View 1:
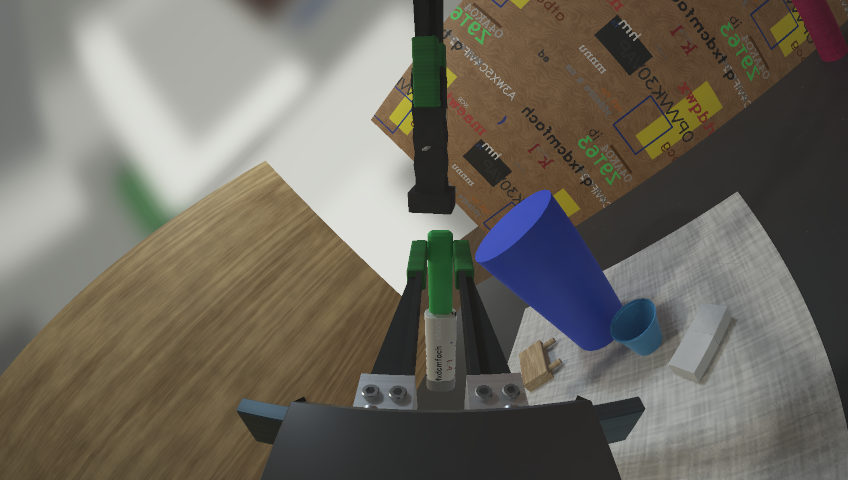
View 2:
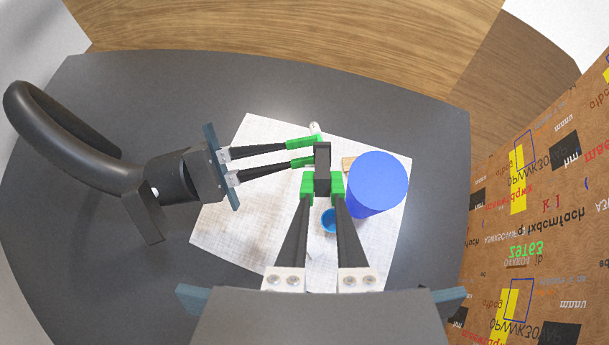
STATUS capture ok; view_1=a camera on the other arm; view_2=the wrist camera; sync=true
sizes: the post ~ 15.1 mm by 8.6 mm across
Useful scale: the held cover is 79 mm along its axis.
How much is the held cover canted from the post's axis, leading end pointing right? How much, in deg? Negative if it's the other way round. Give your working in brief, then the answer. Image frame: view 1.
Leading end at (432, 208)
50 mm back along its center line: (430, 121)
If it were straight, that would be at (431, 120)
The difference has a component of 0.5 px left
At about 1.84 px/mm, that's 0.5 / 1.84 = 0.3 mm
Its tail end leans asin(0.3 / 50) = 0° that way
Answer: 0
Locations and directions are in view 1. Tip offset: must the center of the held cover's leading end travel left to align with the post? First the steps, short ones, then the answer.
Leading end at (432, 208), post at (440, 231)
Gap along the axis ≈ 13.9 mm
Pushed straight on, it lands at (433, 231)
Its miss has a component of 7.1 px left
Scale that way ≈ 1.7 px/mm
Offset = 7.1 / 1.7 = 4.2 mm
Answer: no
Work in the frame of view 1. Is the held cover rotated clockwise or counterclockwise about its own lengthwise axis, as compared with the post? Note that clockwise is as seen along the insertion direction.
clockwise
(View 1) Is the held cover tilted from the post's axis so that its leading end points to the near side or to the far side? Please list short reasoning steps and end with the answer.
If it were straight, the held cover would be seen about 77° from end-on
It's seen about 71° from end-on
Its tail end leans 77 - 71 = 6° to the near side, so its leading end points to the far side
Answer: far side
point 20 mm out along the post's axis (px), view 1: (439, 197)
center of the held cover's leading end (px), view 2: (322, 152)
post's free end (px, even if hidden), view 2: (321, 151)
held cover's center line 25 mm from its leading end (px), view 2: (322, 161)
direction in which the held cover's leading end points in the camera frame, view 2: [0.05, -0.41, 0.91]
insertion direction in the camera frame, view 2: [-0.05, -0.39, 0.92]
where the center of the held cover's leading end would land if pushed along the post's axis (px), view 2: (321, 148)
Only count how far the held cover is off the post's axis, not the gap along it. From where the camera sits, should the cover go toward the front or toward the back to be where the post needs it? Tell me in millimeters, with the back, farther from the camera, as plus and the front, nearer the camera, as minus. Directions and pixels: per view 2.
+4.2 mm
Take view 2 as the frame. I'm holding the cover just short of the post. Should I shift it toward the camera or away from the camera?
I should shift it away from the camera.
